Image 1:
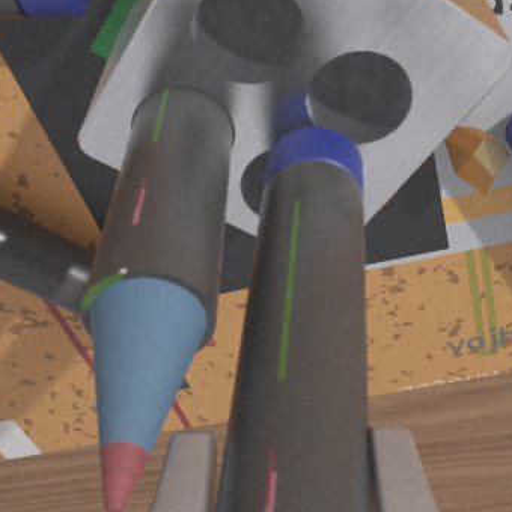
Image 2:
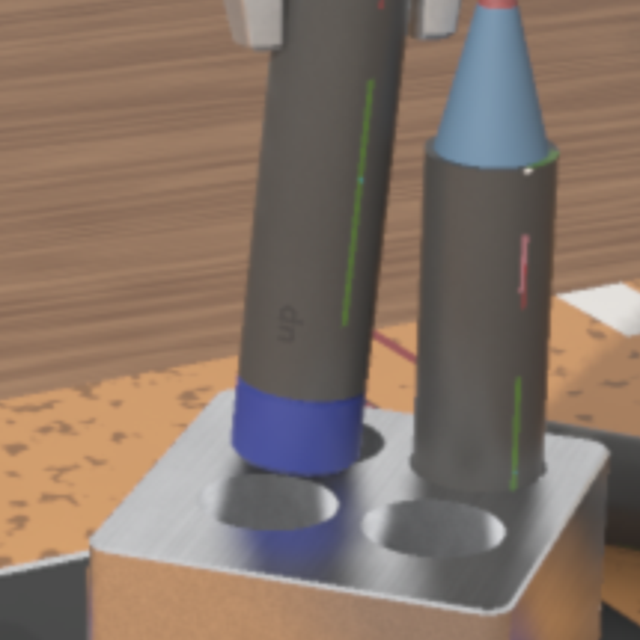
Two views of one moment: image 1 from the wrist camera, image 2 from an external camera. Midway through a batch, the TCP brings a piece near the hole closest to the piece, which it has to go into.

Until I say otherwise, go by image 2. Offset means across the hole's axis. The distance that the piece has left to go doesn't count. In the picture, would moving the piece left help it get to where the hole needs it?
No
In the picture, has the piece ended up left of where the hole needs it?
Yes
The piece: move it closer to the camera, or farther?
Farther
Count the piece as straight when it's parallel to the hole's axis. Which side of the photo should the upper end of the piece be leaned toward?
The left.
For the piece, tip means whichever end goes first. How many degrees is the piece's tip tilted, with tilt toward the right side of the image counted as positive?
-4°
